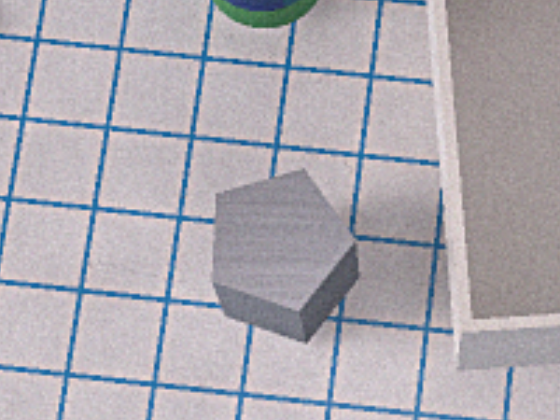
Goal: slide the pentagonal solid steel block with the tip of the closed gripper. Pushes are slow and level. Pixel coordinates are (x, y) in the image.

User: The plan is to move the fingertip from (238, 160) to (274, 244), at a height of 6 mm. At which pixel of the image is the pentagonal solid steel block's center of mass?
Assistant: (281, 257)

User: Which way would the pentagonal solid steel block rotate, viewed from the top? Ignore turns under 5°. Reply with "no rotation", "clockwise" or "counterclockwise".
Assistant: no rotation
